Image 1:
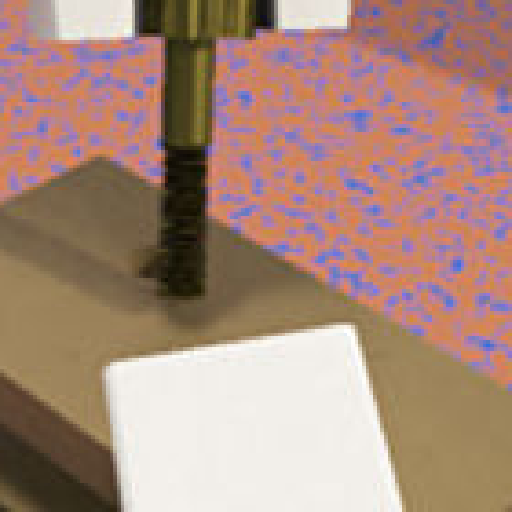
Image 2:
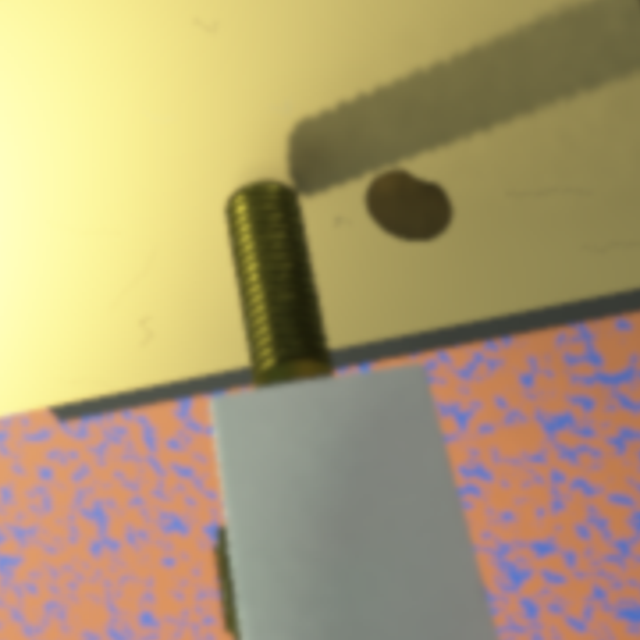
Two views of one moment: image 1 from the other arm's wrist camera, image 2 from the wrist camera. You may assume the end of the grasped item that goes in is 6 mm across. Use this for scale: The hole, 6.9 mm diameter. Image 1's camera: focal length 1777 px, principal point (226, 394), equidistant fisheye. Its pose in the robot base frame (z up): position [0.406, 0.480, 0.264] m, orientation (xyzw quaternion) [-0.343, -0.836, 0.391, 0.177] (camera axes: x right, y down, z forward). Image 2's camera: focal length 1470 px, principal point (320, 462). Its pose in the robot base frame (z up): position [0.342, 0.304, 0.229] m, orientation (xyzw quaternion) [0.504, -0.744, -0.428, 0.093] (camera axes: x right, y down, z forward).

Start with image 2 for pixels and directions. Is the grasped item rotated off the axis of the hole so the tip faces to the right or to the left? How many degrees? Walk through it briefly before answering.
Tip at (262, 204)
10 mm back along its center line: (280, 307)
If it were straight, that would be at (217, 291)
The difference has a component of 63.4 px to the right
At about 13.88 px/mm, that's 63.4 / 13.88 = 4.6 mm
Its tail end leans asin(4.6 / 10) = 27° that way, so its tip points to the left
Answer: left, 27°
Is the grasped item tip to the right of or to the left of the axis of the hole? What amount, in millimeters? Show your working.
Tip at (262, 204), hole at (408, 206)
Gap along the axis ≈ 2.4 mm
Pushed straight in, it lands at (272, 185)
Its miss has a component of 133.0 px to the left
Scale that way ≈ 13.12 px/mm
Offset = 133.0 / 13.12 = 10.1 mm
Answer: left, 10.1 mm
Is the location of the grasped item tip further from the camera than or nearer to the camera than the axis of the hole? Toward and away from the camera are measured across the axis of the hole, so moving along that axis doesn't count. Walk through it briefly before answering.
Image 2: tip at (262, 204), hole at (408, 206)
Image 1: tip at (181, 297), hole at (153, 262)
Let g be the gap along the axis, d the offset away from image 2's camera, and s the offset to the right in image 2
s ≈ -10.1 mm
In image 2 it looks 4.1 mm out along the axis: 0.66 g + 0.75 d + 0.05 s = 4.1
In image 1 it looks 3.1 mm across the axis (right is positive): 1.0 d + 0.08 s = 3.1
Solving: g = 2.5 mm, d = 3.9 mm
Answer: further
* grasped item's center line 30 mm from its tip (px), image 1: (190, 28)
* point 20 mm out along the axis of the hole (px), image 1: (153, 114)
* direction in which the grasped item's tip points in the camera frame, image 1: [-0.04, 0.98, 0.21]
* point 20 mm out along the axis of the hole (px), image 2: (332, 392)
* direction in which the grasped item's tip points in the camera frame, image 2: [-0.16, -0.83, 0.53]
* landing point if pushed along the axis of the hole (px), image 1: (180, 315)
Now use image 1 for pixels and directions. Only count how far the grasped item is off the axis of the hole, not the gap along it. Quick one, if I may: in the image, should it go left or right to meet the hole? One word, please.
left
